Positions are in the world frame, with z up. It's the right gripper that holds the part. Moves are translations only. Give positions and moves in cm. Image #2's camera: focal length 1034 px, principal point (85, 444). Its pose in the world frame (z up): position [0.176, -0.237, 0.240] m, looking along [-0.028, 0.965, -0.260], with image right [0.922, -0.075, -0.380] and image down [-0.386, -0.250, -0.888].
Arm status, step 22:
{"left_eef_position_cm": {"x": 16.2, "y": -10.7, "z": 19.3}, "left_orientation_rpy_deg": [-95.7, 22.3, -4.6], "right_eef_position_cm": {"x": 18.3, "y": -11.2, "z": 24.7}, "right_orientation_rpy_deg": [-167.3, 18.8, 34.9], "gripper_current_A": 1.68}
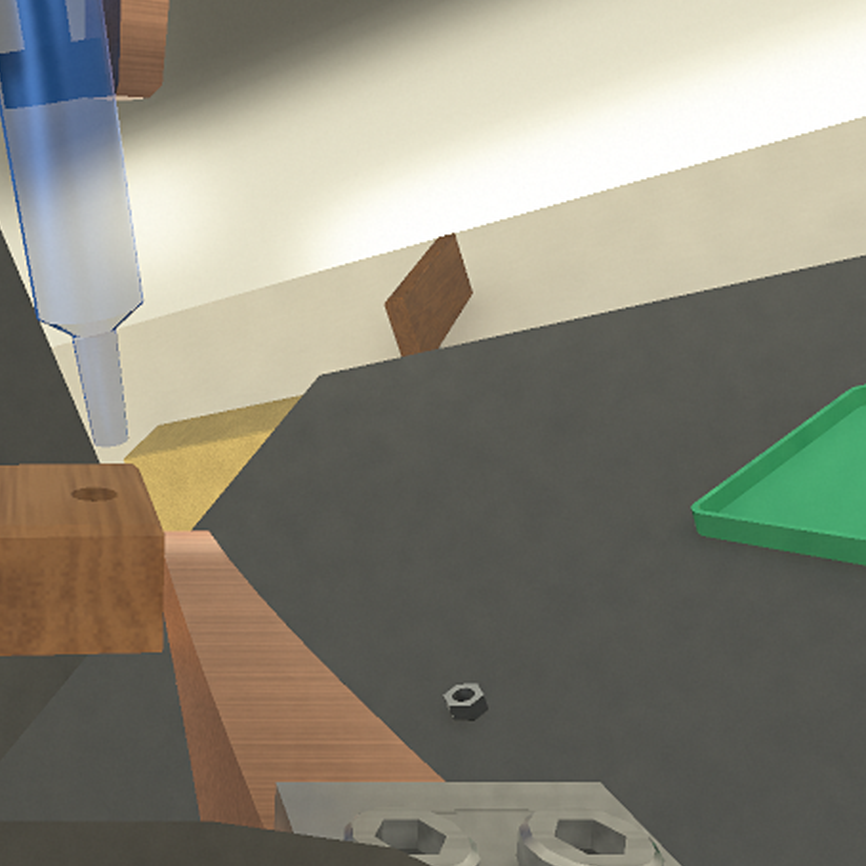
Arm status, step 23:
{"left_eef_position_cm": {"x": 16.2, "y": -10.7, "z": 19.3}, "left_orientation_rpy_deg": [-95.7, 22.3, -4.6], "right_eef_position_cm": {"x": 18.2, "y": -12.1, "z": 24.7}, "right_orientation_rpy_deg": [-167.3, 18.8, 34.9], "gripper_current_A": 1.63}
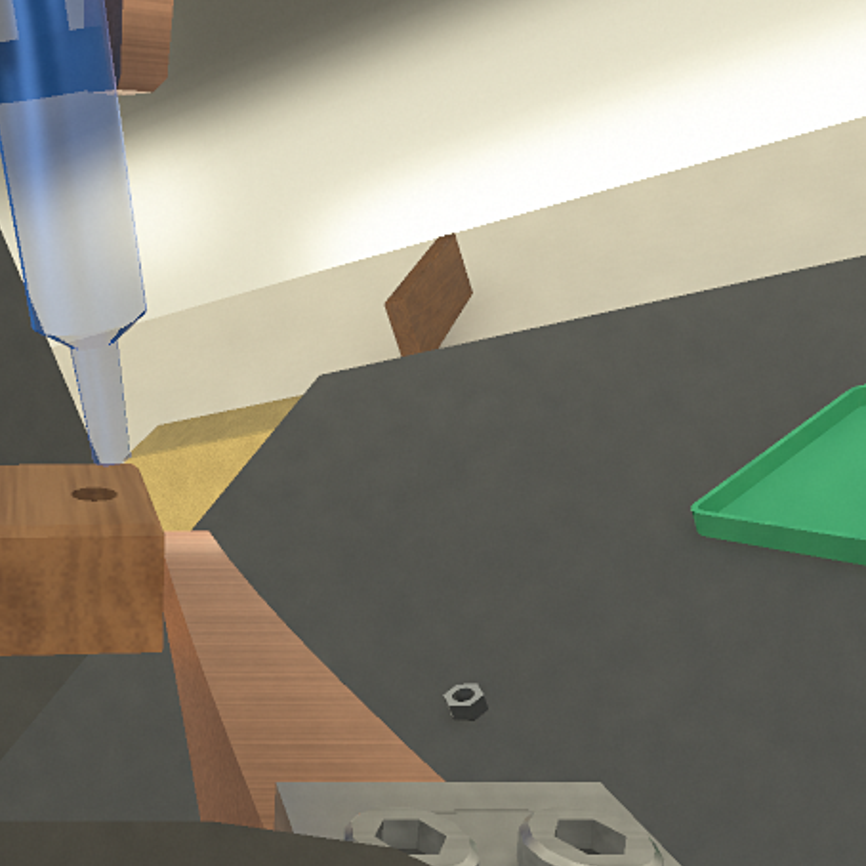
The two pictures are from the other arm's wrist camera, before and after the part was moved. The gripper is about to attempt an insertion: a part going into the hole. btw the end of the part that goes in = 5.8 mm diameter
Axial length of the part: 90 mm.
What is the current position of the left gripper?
{"x": 16.2, "y": -10.7, "z": 19.3}
